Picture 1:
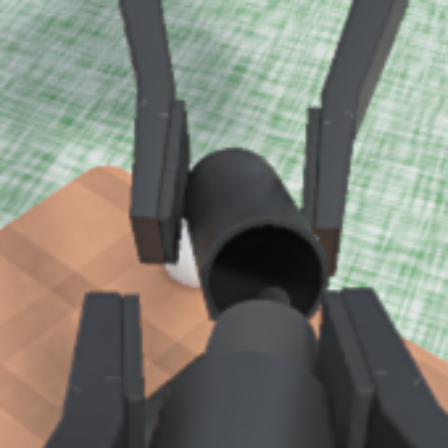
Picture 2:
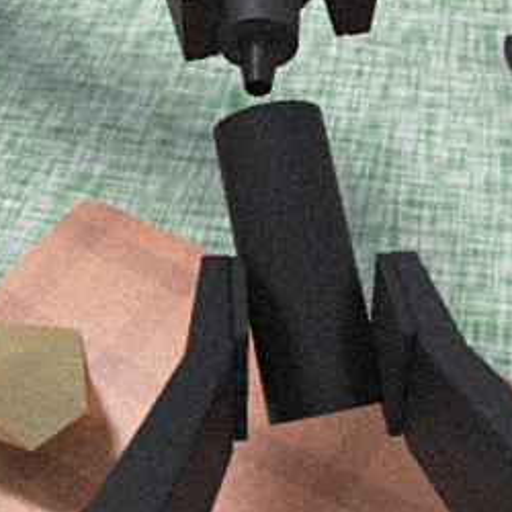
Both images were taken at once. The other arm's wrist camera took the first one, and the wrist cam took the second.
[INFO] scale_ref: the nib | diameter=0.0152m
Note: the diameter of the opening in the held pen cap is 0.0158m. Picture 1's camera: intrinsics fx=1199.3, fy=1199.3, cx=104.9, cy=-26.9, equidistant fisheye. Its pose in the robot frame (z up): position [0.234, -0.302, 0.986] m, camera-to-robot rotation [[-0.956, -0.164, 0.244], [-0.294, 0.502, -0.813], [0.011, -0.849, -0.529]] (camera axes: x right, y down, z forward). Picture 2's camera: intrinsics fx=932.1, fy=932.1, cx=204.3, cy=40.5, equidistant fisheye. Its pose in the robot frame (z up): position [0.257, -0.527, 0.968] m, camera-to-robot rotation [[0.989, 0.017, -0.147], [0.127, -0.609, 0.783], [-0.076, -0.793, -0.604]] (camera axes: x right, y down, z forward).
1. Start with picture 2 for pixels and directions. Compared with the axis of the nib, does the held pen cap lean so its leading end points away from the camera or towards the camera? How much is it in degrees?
18 degrees towards

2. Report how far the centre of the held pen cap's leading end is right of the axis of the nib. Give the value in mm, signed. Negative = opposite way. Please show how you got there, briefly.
Leading end at (266, 120), nib at (258, 88)
Gap along the axis ≈ 6.0 mm
Pushed straight on, it lands at (267, 91)
Its miss has a component of 9.0 px right
Scale that way ≈ 6.1 px/mm
Offset = 9.0 / 6.1 = 1.5 mm
Answer: 1.5

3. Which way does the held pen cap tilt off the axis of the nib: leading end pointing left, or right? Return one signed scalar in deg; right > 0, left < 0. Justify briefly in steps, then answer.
Leading end at (266, 120)
30 mm back along its center line: (305, 303)
If it were straight, that would be at (264, 289)
The difference has a component of 42.8 px right
At about 6.82 px/mm, that's 42.8 / 6.82 = 6.3 mm
Its tail end leans asin(6.3 / 30) = 12° that way, so its leading end points left
Answer: -12

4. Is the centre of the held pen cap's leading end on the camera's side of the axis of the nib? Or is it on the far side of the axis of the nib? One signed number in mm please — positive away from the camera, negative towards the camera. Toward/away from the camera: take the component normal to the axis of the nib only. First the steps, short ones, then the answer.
Picture 2: leading end at (266, 120), nib at (258, 88)
Picture 1: leading end at (266, 279), nib at (272, 301)
Let g be the gap along the axis, d the offset away from picture 2's camera, and s the offset to the right in picture 2
s ≈ 1.5 mm
In picture 2 it looks 5.2 mm out along the axis: 0.78 g + 0.62 d = 5.2
In picture 1 it looks 2.7 mm out along the axis: 0.59 g - 0.81 d - 0.06 s = 2.7
Solving: g = 6.0 mm, d = 0.9 mm
Answer: 0.9
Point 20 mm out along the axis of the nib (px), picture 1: (287, 221)
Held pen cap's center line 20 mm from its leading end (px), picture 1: (249, 240)
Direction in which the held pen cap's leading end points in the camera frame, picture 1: [0.00, 0.06, -1.00]
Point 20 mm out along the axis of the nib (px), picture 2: (256, 191)
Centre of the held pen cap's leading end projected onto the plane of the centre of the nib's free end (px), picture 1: (260, 305)
